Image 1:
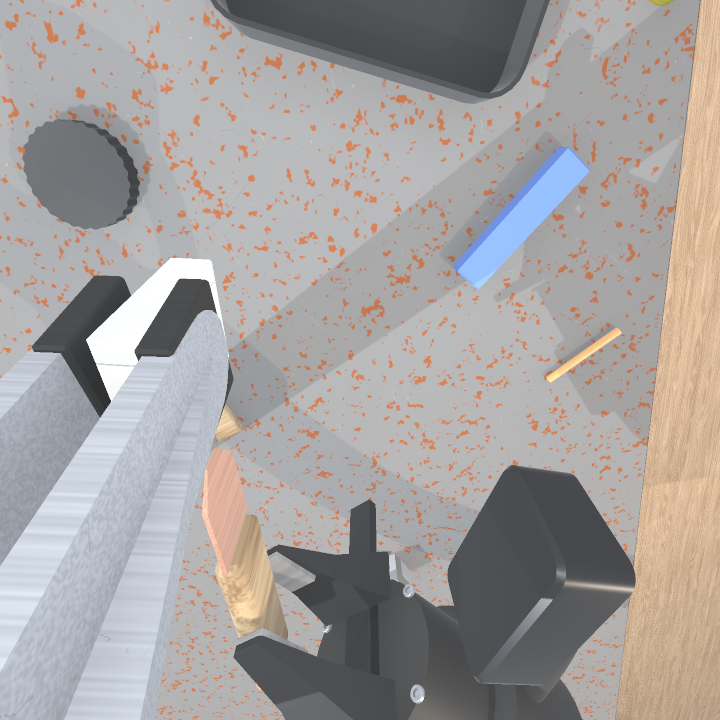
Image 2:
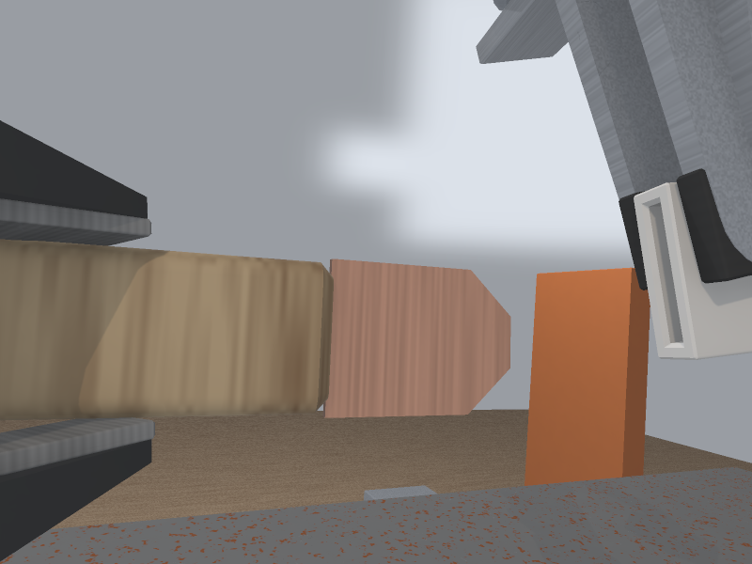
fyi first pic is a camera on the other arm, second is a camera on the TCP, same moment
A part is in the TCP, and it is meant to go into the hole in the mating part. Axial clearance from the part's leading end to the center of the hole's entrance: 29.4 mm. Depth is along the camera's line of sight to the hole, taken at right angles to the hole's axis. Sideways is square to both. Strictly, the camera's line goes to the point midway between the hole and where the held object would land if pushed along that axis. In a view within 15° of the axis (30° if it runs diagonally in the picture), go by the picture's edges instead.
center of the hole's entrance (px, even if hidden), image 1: (187, 398)
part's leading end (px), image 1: (211, 458)
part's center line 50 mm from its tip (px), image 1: (248, 578)
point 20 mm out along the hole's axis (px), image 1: (204, 462)
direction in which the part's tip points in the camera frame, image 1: [-0.07, -0.88, -0.47]
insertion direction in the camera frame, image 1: [0.03, -0.81, -0.58]
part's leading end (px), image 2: (509, 342)
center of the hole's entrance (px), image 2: (661, 273)
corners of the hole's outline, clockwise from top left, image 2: (645, 206), (657, 202), (679, 343), (666, 343)
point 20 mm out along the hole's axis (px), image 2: (561, 281)
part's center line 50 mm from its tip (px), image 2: (195, 333)
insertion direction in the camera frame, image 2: [0.97, -0.07, 0.22]
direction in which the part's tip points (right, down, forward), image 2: [0.95, 0.06, 0.32]
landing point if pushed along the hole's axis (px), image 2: (656, 326)
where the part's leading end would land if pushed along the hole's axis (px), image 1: (189, 370)

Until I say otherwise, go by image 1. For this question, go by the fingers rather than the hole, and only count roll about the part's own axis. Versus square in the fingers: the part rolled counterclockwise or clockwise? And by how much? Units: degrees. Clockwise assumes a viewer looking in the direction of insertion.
clockwise, 1 degree

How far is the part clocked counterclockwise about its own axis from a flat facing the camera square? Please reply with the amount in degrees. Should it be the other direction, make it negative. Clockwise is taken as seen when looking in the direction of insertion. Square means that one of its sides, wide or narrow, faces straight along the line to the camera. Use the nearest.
27

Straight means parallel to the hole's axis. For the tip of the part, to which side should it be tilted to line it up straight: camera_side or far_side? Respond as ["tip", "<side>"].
["tip", "camera_side"]

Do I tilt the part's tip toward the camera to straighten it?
Yes.

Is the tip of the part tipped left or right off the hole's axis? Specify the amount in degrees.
left, 2 degrees

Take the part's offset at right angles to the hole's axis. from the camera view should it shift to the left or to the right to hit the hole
to the left

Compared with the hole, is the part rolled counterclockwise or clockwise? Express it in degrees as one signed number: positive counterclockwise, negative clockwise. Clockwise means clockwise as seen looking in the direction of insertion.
-3

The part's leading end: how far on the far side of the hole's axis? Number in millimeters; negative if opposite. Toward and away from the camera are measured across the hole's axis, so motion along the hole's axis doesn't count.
9.7

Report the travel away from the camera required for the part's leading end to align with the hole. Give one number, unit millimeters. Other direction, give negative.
-9.7
